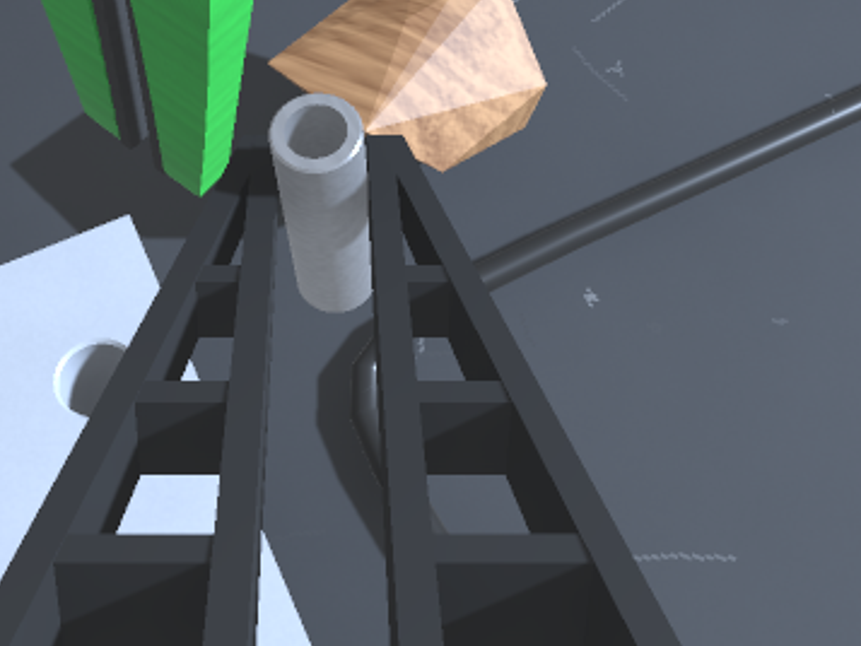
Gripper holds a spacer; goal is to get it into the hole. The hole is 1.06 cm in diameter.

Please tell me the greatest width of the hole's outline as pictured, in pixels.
81
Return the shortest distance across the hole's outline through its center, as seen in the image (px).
71
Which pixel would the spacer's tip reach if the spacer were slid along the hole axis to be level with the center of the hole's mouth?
[351, 408]
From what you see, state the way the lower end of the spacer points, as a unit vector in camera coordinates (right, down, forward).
[0.07, 0.50, 0.86]
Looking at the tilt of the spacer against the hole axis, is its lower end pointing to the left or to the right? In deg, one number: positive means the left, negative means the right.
-1
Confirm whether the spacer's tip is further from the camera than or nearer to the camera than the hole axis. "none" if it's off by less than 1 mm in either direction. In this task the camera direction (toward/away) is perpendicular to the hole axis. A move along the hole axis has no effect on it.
nearer
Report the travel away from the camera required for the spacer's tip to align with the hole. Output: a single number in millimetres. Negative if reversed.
15.2
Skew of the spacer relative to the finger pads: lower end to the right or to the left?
right
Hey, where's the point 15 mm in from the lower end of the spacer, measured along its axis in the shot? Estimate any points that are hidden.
[326, 209]
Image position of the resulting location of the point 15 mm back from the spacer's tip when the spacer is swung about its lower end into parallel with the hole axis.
[328, 207]
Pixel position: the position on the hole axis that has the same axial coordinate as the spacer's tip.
[31, 243]
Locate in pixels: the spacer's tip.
[336, 276]
